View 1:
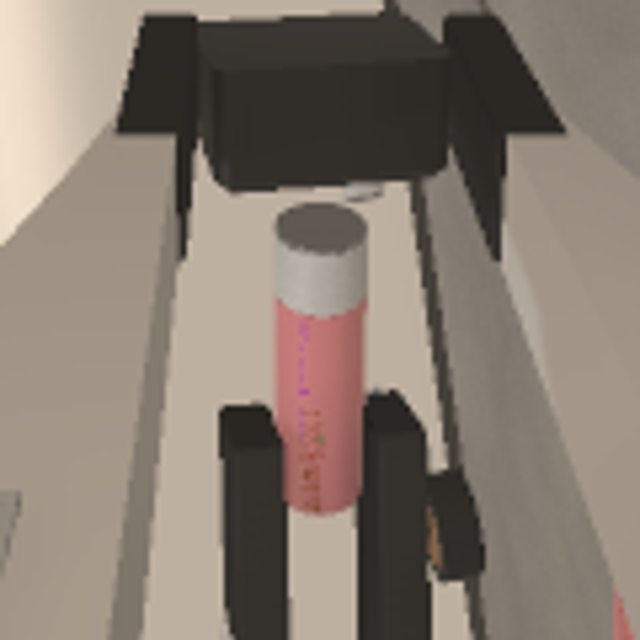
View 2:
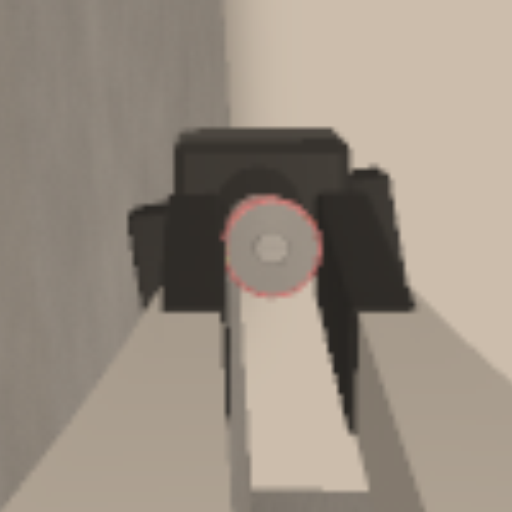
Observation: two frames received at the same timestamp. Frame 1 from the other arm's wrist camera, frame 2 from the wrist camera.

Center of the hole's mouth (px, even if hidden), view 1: [321, 158]
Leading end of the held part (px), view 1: [321, 226]
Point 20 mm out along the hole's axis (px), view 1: [321, 281]
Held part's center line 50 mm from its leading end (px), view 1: [318, 483]
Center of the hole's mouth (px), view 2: [258, 209]
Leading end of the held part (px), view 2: [264, 232]
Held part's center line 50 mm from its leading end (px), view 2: [271, 248]
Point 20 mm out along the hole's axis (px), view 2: [263, 231]
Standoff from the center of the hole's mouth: 10 mm
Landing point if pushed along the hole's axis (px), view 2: [261, 221]
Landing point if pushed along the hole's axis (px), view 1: [321, 164]
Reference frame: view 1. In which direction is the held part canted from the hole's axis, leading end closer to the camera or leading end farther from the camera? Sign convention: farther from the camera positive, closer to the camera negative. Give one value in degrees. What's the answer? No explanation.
-10
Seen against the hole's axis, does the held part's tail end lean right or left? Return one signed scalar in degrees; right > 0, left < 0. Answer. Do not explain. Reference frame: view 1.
-1
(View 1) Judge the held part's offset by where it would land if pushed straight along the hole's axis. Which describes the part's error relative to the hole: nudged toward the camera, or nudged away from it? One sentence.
It's nudged toward the camera.
